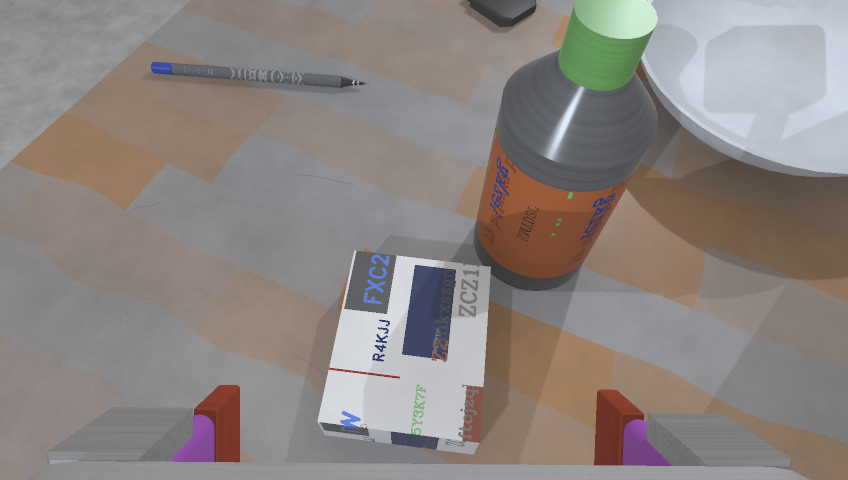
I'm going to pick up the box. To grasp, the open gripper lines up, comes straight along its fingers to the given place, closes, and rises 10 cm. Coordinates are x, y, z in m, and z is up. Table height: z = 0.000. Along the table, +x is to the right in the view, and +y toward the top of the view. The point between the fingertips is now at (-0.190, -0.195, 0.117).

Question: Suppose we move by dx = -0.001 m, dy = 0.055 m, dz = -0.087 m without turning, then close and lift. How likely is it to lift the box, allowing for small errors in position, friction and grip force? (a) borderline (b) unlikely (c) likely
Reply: a

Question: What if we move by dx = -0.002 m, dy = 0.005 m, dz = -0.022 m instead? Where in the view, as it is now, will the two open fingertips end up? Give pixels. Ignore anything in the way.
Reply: (256, 432) and (564, 435)

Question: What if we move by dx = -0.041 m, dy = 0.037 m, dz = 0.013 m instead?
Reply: (95, 277) and (436, 283)

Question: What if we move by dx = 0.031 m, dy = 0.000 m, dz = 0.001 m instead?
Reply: (363, 431) and (714, 435)

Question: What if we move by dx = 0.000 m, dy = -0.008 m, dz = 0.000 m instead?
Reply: (235, 465) and (599, 468)

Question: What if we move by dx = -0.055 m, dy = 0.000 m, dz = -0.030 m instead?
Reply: (80, 453) and (385, 456)

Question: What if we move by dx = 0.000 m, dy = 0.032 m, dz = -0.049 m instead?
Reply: (289, 372) and (540, 375)
